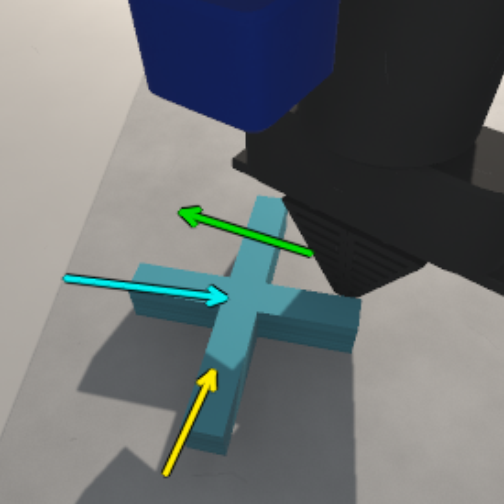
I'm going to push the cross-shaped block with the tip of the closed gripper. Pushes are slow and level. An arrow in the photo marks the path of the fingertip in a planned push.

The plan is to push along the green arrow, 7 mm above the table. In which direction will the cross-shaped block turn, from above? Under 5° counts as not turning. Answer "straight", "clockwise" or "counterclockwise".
counterclockwise
